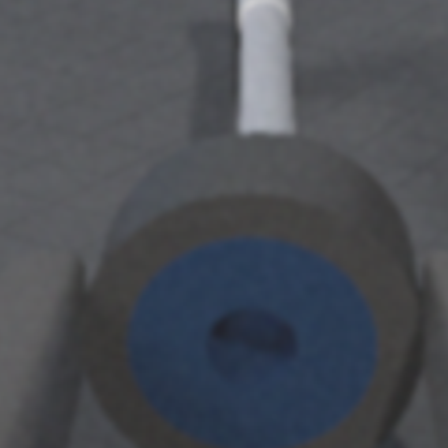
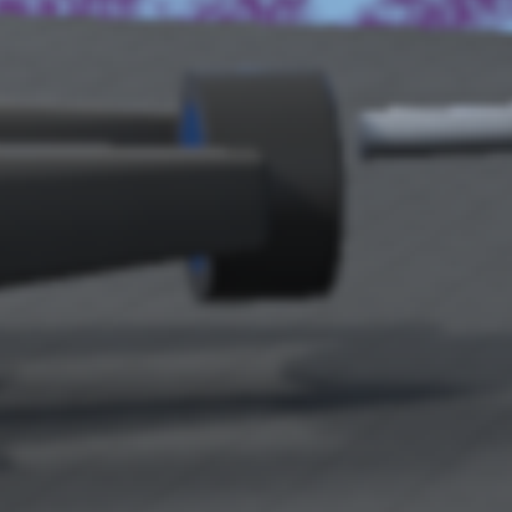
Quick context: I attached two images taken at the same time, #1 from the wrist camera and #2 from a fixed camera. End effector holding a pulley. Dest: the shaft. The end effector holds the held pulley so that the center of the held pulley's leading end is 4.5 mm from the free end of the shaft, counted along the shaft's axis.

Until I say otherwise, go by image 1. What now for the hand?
Tilt the pulley's back end 2 degrees right, pivoting on its leading end. Move the pulley 1.0 mm right and 5.8 mm towards the camera. Then slide it straight on.
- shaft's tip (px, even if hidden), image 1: (268, 198)
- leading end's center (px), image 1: (259, 270)
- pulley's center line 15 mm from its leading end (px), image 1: (252, 339)
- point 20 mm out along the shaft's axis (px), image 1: (270, 282)
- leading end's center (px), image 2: (324, 182)
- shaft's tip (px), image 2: (361, 136)
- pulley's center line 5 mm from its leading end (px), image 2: (285, 184)
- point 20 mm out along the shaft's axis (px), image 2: (205, 143)
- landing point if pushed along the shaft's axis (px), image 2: (359, 181)
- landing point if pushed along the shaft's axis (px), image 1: (259, 252)

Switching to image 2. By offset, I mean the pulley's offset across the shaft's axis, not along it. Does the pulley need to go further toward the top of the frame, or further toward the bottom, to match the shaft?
Further toward the top

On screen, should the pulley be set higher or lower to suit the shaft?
higher
